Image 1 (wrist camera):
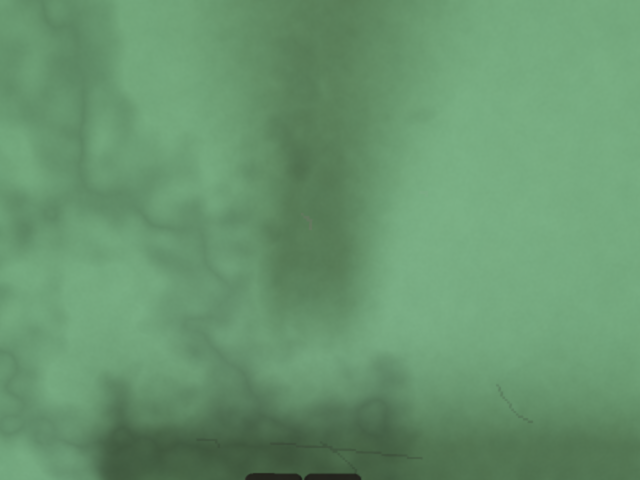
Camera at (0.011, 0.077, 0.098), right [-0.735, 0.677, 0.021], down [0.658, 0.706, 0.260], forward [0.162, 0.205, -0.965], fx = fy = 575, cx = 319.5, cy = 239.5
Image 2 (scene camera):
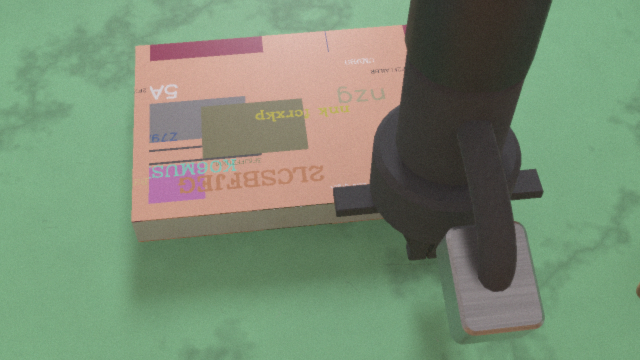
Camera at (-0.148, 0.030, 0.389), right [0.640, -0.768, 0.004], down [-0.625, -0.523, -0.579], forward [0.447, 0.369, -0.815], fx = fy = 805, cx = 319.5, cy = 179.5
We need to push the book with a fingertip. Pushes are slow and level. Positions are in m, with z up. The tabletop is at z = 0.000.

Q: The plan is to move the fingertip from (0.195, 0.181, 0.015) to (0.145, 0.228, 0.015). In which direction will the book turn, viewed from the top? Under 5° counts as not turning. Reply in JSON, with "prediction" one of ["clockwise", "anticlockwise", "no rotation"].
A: {"prediction": "anticlockwise"}
